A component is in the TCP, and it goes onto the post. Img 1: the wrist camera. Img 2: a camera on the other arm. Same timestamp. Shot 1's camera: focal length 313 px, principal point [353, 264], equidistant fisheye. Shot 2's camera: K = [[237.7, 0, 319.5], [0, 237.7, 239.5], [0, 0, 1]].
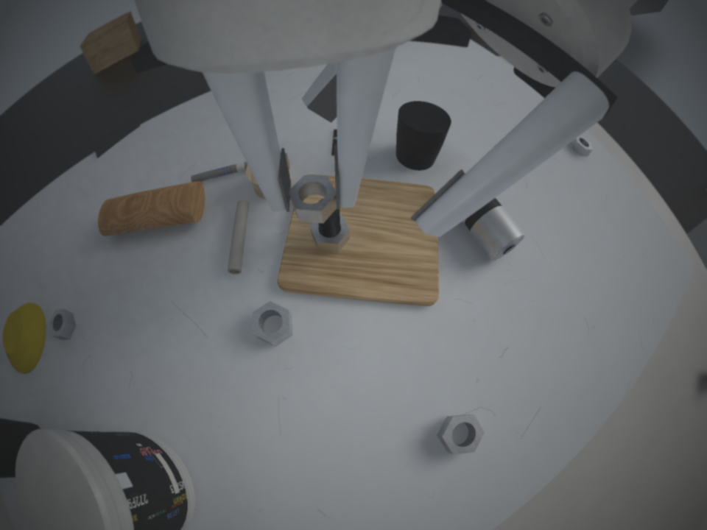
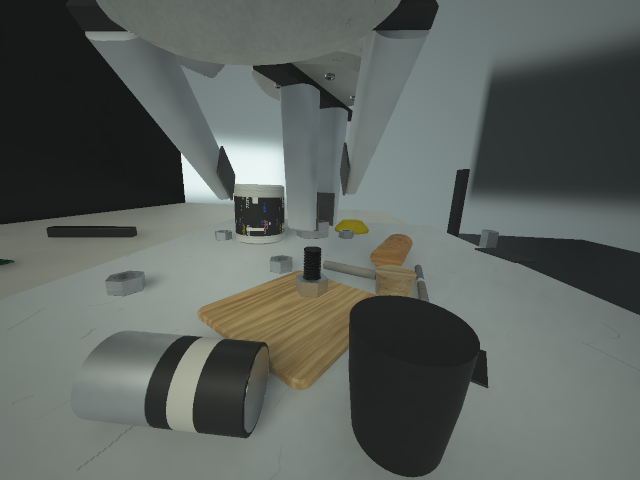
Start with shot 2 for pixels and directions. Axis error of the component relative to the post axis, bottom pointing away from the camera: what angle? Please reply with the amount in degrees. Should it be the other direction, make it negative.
-2.0
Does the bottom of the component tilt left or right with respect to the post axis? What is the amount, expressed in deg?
right, 0.6°
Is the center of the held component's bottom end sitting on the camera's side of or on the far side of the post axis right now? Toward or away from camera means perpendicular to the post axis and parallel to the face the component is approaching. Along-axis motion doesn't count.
far side
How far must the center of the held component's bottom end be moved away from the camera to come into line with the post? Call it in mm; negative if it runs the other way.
-7.2
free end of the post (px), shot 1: [327, 206]
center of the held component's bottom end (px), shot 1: [314, 205]
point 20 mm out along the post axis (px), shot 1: [325, 179]
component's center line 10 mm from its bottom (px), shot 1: [312, 192]
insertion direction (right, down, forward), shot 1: [-0.02, 0.43, 0.90]
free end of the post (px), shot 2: [312, 248]
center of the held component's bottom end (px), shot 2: [312, 236]
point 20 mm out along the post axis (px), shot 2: [313, 218]
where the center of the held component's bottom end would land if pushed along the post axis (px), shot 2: [311, 245]
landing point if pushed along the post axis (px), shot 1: [315, 213]
